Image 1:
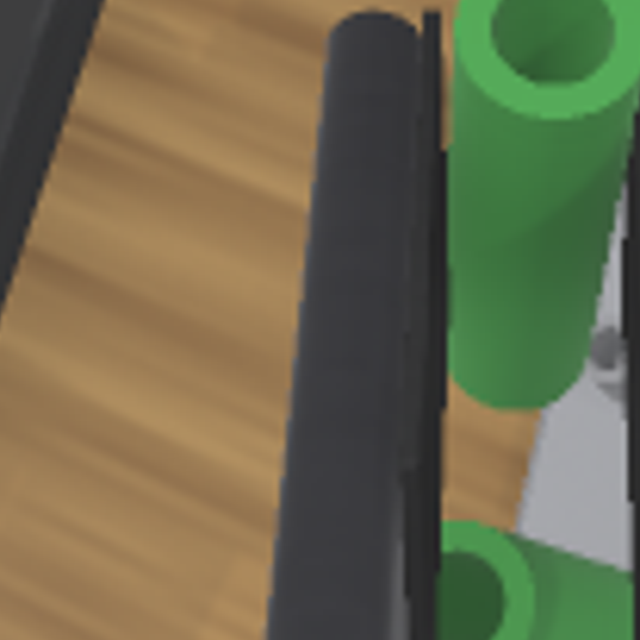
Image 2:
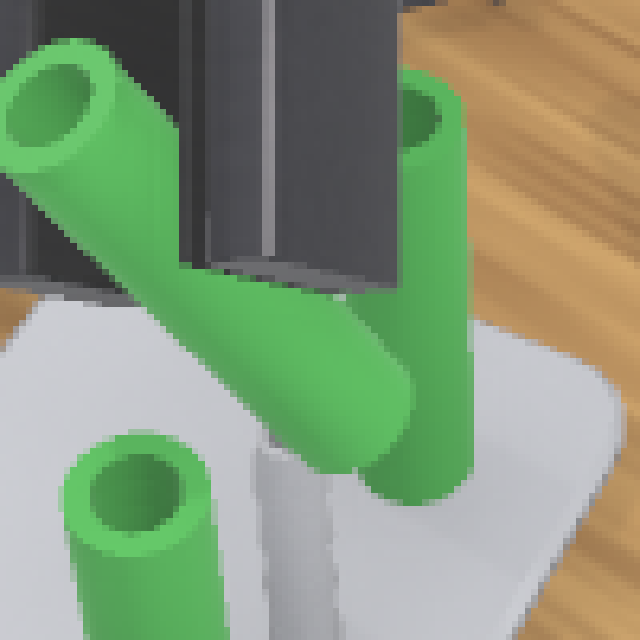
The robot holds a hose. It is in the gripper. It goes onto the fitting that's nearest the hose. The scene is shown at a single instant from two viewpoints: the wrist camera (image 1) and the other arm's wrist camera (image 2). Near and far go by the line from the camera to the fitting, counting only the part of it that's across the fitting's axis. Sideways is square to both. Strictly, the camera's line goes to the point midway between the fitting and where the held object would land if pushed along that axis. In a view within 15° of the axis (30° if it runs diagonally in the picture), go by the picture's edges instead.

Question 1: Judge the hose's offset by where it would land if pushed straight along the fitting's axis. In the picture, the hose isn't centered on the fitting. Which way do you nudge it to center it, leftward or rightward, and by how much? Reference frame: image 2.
Leftward, 4.2 mm

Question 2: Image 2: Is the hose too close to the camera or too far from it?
Too close

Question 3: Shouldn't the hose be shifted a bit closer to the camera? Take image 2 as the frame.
No

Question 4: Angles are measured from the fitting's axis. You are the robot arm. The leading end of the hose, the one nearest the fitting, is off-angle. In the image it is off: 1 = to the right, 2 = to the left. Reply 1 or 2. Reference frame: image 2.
1

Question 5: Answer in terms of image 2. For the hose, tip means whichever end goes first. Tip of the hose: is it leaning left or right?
Right.

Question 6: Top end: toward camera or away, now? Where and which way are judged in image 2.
toward

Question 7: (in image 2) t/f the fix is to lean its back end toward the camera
false
